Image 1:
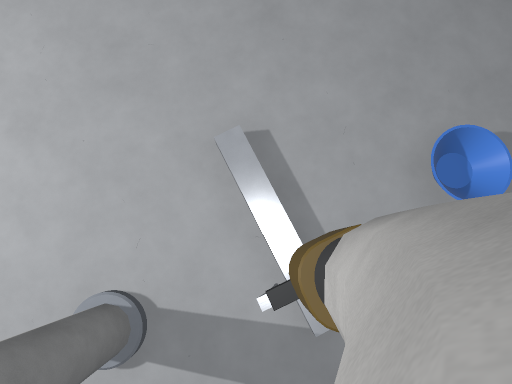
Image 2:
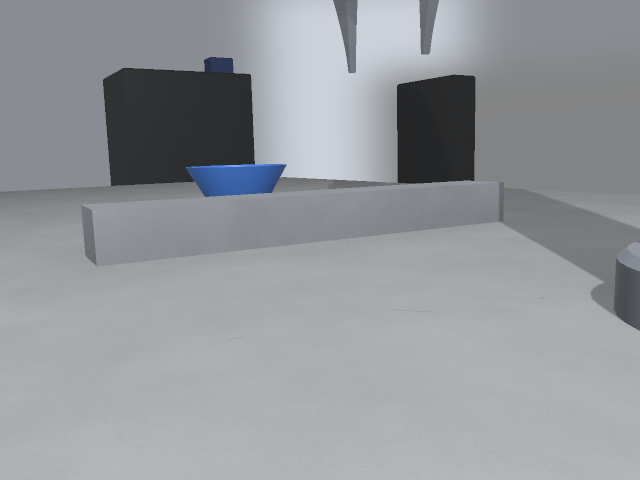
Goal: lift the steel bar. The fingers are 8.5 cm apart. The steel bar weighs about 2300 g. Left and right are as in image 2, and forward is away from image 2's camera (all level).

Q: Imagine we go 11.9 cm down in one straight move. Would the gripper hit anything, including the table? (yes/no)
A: yes
